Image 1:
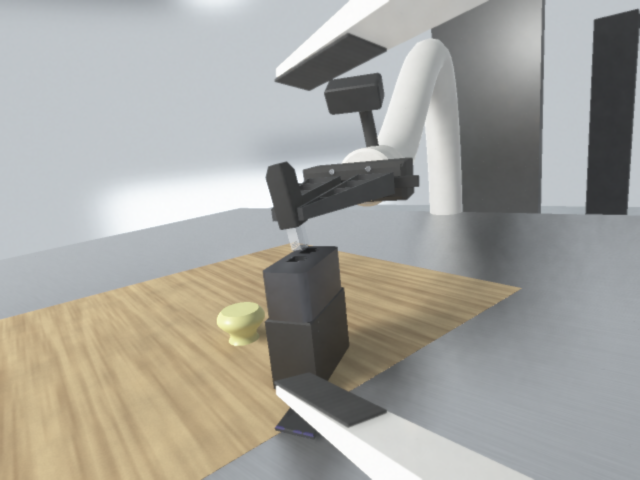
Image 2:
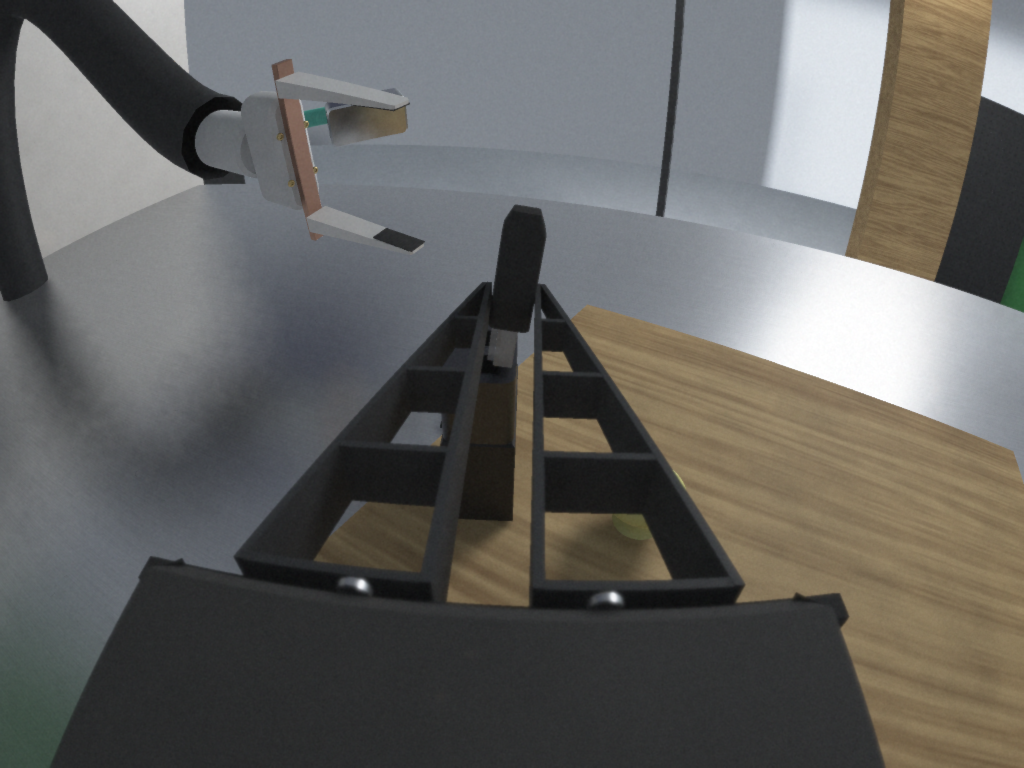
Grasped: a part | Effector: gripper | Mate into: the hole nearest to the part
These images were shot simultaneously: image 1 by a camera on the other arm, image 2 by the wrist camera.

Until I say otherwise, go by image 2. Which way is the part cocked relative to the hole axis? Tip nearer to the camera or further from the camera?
nearer

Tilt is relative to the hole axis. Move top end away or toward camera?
toward

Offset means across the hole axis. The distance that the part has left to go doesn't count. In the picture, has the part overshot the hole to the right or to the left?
It has overshot to the right.

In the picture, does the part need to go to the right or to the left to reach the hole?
It needs to go to the left.

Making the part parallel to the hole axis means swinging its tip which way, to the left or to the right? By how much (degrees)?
right, 8 degrees

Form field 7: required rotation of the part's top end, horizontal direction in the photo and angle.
Left, 8°

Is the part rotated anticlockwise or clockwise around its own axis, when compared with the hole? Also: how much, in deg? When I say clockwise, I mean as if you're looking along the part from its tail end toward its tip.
clockwise, 1 degree
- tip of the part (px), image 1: x=300, y=247
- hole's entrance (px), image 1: x=308, y=250
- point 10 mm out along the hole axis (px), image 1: x=306, y=235
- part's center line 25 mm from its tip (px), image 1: x=290, y=209
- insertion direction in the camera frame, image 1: [0.10, 0.97, 0.21]
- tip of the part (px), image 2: x=502, y=359
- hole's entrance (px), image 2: x=488, y=364
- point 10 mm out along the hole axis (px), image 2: x=488, y=340
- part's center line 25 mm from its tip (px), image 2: x=513, y=294
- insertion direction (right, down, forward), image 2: [-0.02, 0.82, 0.57]
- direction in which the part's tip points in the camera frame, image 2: [-0.15, 0.85, 0.50]
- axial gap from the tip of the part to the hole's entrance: 2.2 mm
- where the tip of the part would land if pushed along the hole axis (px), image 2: x=502, y=364
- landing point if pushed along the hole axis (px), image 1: x=300, y=250

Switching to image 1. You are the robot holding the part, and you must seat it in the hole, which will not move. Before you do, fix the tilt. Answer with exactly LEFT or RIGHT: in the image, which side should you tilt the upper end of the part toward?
RIGHT

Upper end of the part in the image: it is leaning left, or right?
left
